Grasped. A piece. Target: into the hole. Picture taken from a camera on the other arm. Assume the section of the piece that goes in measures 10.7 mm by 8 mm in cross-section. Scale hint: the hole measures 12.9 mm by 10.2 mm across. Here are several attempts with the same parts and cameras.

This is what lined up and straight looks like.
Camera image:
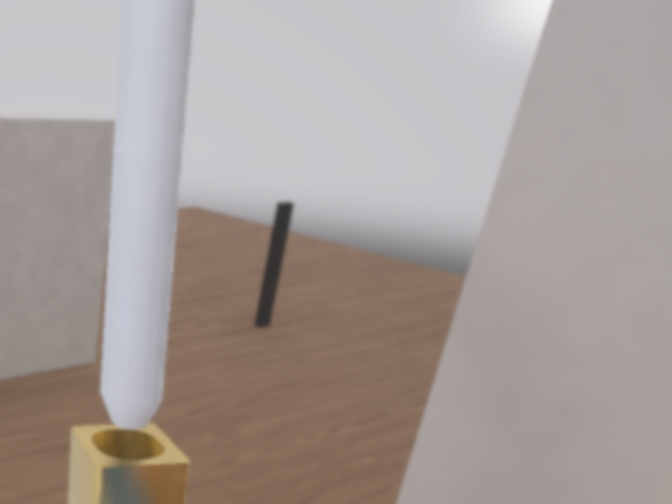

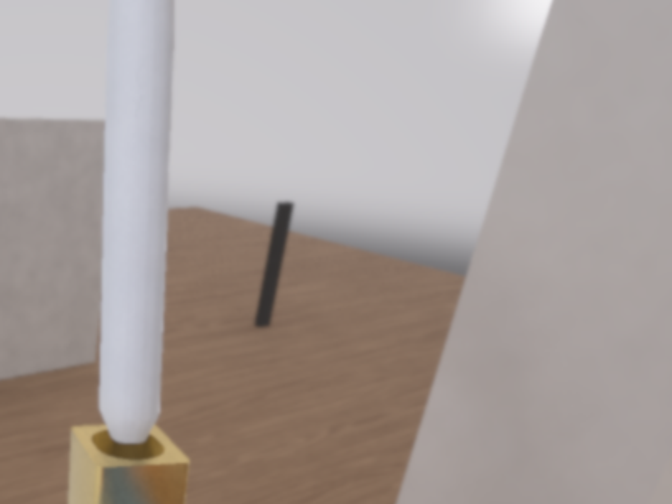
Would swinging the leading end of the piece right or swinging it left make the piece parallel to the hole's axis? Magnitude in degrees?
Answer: Left, 2 degrees
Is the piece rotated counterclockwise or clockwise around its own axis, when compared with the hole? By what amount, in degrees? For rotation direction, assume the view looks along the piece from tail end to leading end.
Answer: 0 degrees
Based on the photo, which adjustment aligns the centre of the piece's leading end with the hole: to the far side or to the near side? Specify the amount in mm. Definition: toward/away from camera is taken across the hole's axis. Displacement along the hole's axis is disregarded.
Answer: Near side, 1 mm

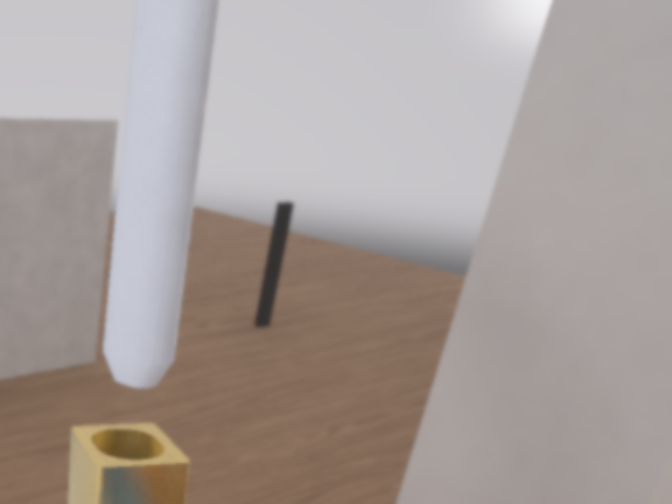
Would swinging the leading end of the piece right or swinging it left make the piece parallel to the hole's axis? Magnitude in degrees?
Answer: Right, 2 degrees
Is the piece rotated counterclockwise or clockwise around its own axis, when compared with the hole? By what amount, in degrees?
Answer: Counterclockwise, 30 degrees

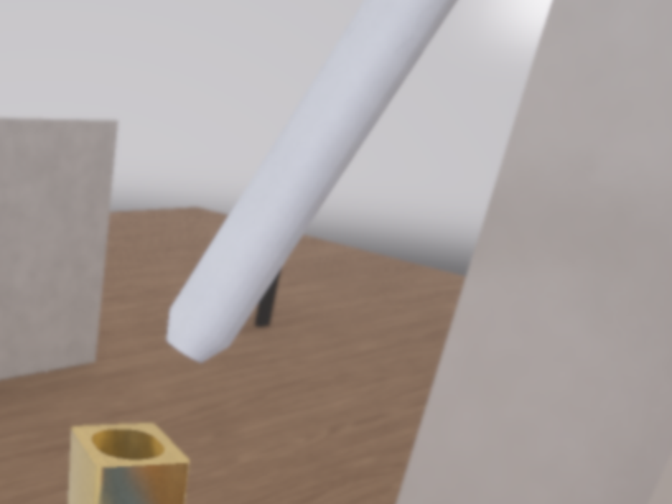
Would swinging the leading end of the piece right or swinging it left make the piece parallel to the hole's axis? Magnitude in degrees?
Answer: Right, 28 degrees
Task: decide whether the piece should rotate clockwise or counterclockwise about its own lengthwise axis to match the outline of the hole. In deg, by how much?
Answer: Clockwise, 16 degrees
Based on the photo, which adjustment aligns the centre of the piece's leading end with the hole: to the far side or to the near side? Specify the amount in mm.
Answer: Near side, 2 mm

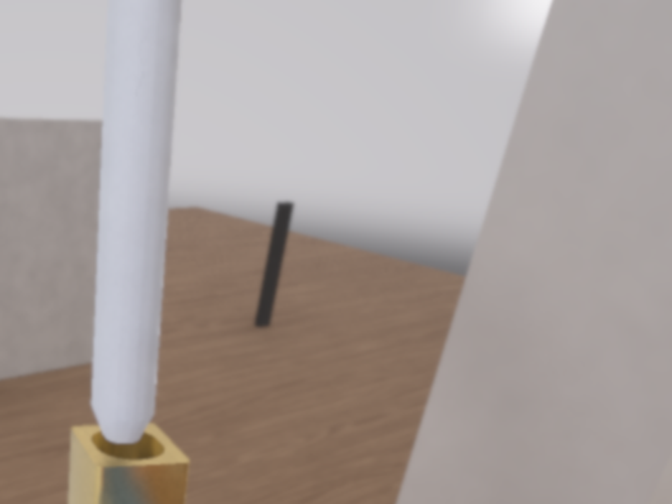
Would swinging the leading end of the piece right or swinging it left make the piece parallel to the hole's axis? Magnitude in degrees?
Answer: Left, 1 degree
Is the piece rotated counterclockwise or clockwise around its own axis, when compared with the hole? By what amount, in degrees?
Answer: Clockwise, 1 degree
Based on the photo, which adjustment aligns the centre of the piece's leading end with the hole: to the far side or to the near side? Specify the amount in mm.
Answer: Far side, 4 mm
